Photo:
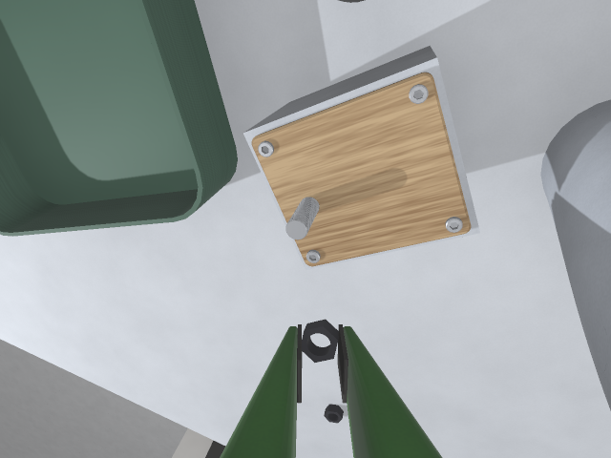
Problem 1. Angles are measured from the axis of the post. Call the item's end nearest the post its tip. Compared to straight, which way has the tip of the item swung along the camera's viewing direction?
Away from the camera
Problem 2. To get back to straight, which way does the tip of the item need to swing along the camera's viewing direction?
Toward the camera
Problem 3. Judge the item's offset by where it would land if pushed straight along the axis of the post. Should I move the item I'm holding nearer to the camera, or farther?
I should move it nearer.
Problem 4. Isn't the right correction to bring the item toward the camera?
Yes
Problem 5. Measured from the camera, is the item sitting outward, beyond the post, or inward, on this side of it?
Outward
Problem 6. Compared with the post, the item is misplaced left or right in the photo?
Right
